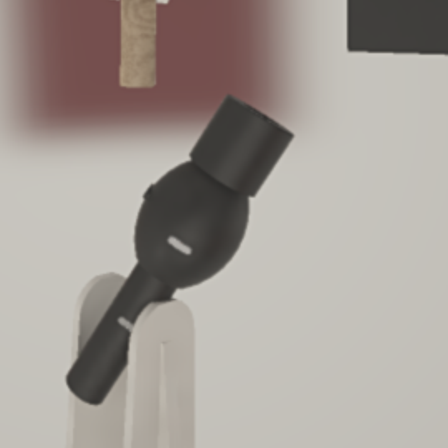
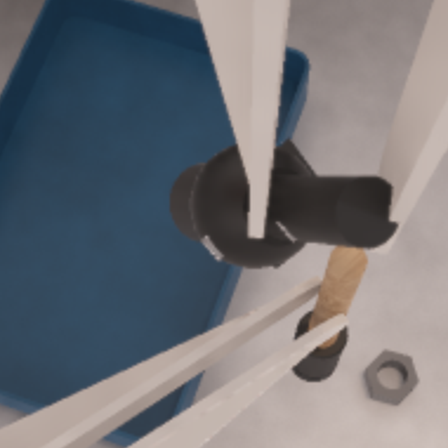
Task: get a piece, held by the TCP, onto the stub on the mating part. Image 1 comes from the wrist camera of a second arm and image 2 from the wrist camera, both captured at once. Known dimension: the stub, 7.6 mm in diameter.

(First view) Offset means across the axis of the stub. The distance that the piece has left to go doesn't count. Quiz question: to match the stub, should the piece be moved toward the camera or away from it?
Away from it
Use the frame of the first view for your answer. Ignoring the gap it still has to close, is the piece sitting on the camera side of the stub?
Yes
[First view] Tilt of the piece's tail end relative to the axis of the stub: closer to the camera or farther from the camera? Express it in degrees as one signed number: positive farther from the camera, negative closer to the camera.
0
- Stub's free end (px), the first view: [137, 85]
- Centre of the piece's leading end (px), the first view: [261, 114]
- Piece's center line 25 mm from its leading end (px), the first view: [194, 218]
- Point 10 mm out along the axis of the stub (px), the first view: [136, 130]
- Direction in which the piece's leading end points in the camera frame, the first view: [0.51, -0.85, -0.15]
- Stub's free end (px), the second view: [348, 260]
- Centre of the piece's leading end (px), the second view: [207, 203]
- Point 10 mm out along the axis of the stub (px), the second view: [354, 242]
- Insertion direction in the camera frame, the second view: [-0.03, 0.23, 0.97]
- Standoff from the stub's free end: 4 mm
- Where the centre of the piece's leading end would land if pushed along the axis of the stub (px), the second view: [207, 211]
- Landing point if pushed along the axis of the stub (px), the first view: [261, 94]
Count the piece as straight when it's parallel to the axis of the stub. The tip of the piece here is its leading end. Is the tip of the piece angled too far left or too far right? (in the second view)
Too far left
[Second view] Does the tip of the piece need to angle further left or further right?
Further right
